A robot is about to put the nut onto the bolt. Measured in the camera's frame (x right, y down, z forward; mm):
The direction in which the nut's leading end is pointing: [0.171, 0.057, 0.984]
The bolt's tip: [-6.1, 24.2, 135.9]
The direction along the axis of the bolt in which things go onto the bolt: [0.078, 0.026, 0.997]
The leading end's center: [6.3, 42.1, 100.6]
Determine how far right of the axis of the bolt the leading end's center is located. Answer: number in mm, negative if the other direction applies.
15

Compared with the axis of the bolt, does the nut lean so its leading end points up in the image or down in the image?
down

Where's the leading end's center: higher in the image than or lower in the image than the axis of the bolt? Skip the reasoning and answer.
lower
